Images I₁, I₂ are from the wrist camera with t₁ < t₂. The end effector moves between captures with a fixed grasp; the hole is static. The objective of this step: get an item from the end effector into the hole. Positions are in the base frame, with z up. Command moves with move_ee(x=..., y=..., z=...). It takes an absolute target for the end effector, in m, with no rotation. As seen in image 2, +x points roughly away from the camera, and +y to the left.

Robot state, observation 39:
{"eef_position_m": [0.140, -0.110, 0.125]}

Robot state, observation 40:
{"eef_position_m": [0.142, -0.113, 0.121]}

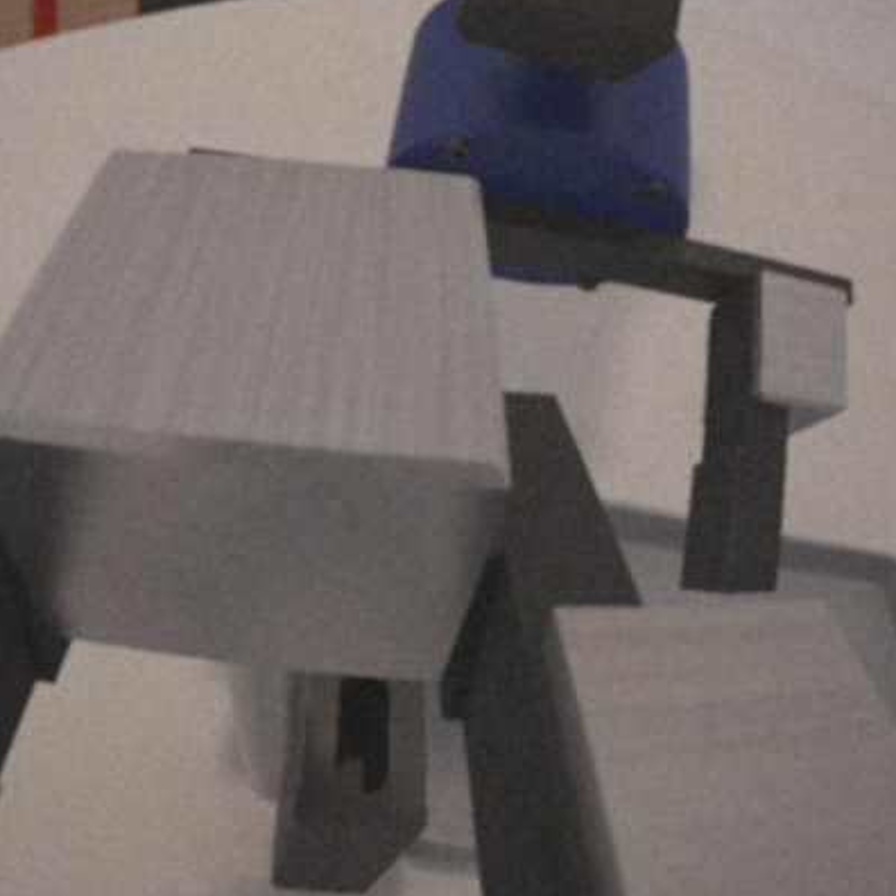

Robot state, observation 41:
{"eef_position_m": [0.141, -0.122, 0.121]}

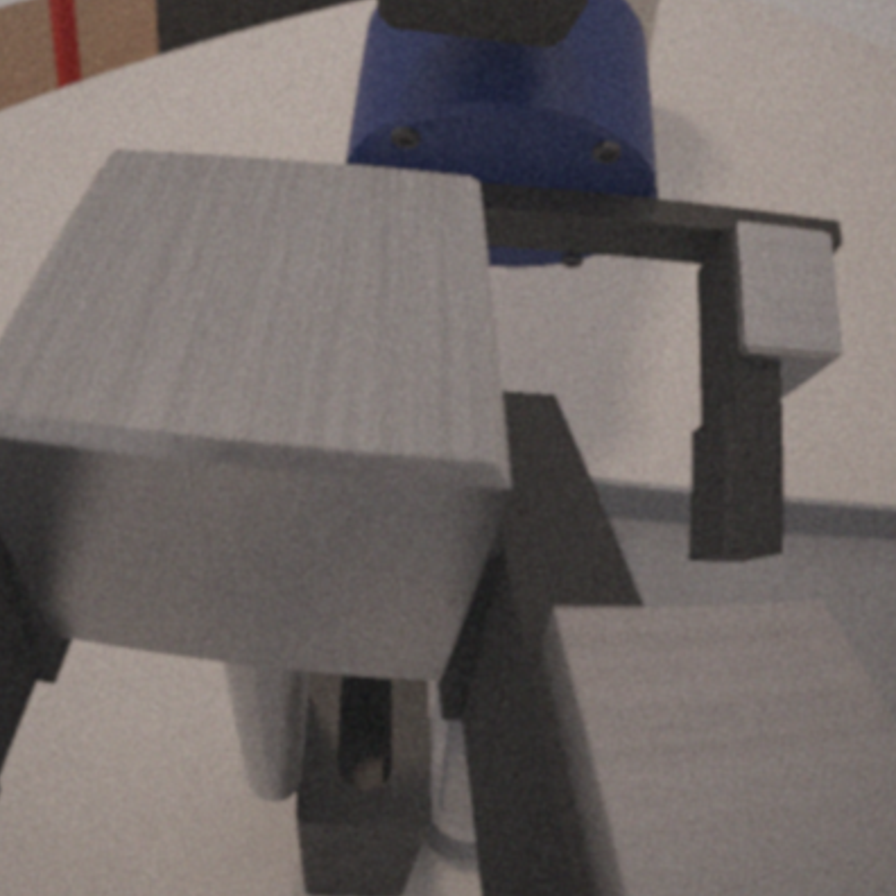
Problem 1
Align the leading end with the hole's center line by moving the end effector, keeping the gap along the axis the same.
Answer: move_ee(x=0.146, y=-0.136, z=0.121)

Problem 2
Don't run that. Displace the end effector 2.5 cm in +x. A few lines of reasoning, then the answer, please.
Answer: Now at [0.141, -0.122, 0.121]
Move by [0.025, 0.000, 0.000]
x: 0.141 + 0.025 = 0.166
y: -0.122 + 0.000 = -0.122
z: 0.121 + 0.000 = 0.121
Answer: move_ee(x=0.166, y=-0.122, z=0.121)
